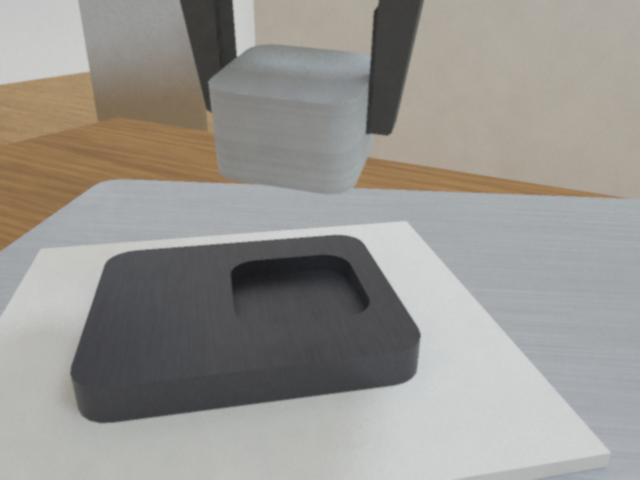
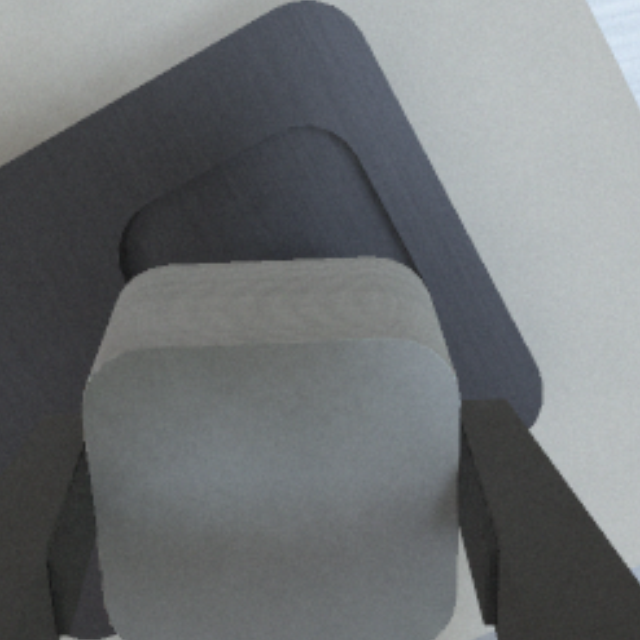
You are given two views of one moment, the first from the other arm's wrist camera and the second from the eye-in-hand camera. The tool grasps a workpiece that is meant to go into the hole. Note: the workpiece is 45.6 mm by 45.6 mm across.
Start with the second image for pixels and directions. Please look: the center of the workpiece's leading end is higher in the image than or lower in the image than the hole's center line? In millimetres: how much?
8.4 mm lower

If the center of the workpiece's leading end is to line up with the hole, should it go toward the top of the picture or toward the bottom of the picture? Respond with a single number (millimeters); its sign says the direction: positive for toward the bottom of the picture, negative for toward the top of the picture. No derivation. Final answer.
-8.4

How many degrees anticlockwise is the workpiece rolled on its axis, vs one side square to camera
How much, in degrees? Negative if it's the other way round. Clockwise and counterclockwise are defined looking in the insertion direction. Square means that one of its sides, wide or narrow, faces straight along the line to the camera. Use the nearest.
3.3

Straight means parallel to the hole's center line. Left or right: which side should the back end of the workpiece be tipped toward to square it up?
Left

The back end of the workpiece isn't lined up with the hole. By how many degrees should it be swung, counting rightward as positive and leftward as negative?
-3.8°

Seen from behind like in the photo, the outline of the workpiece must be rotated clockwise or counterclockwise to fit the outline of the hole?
counterclockwise

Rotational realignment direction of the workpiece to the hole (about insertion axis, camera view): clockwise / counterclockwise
counterclockwise

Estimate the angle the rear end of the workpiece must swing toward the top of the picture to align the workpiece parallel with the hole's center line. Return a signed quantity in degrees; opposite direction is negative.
10.8

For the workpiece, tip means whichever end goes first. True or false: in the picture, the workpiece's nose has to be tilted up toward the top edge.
False
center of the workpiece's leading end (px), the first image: [299, 154]
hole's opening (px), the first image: [297, 285]
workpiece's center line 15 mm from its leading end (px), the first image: [298, 112]
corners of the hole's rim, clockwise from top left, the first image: [228, 262], [344, 252], [377, 313], [236, 328]
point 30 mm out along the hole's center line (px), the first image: [296, 215]
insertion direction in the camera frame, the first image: [-0.01, 0.91, 0.42]
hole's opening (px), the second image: [274, 285]
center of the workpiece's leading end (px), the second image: [276, 405]
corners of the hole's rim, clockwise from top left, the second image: [96, 232], [329, 103], [455, 339], [224, 455]
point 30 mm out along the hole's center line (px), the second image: [261, 315]
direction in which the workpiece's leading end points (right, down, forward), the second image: [0.03, -0.38, 0.92]
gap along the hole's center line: 56.4 mm
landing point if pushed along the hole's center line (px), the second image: [297, 327]
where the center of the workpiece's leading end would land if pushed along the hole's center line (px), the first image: [300, 297]

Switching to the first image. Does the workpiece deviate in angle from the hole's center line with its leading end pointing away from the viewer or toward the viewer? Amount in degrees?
11.5° away
